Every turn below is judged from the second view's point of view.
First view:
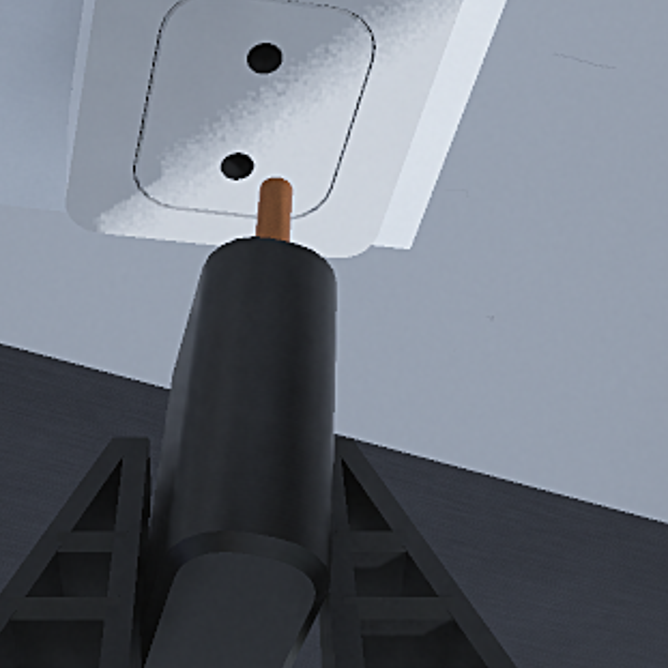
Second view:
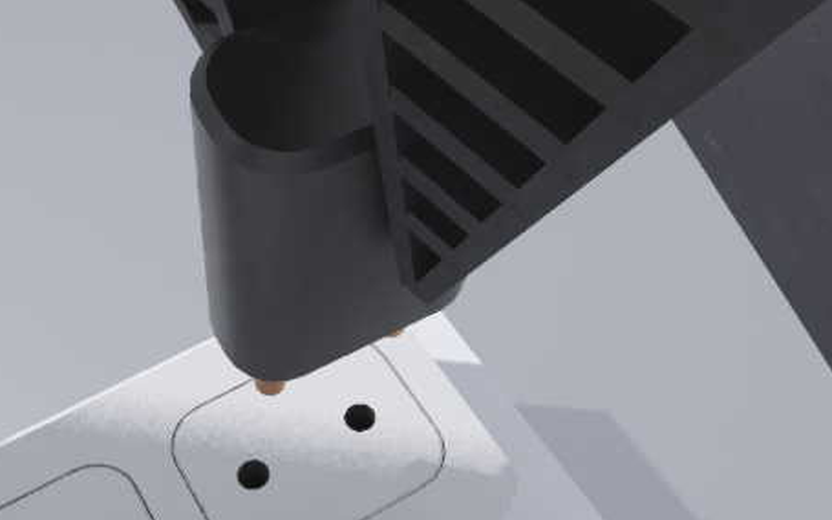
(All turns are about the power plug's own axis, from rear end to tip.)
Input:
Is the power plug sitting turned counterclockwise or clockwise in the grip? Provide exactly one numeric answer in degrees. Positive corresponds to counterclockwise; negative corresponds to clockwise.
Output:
-13
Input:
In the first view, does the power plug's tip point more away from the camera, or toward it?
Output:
away
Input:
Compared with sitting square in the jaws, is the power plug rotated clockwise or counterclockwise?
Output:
clockwise
